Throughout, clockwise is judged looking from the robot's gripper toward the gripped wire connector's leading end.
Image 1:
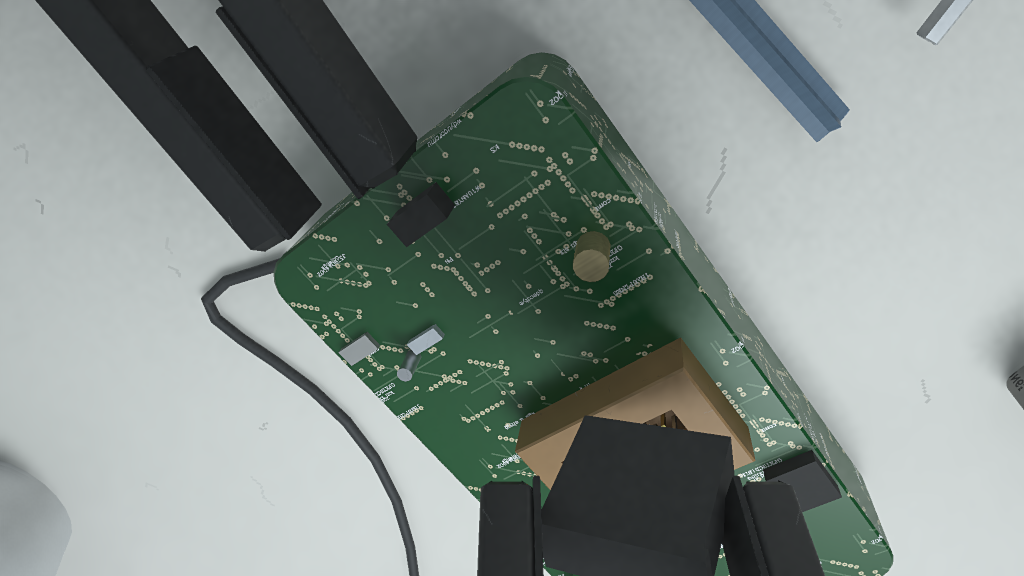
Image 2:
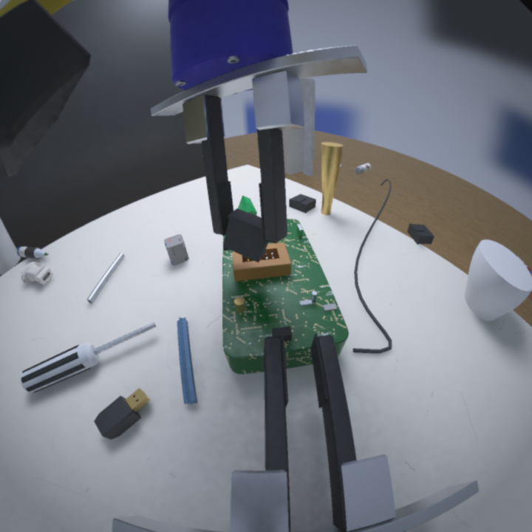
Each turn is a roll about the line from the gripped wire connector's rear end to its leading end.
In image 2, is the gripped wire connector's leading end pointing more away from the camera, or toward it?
away
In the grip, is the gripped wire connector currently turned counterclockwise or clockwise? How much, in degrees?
15° counterclockwise
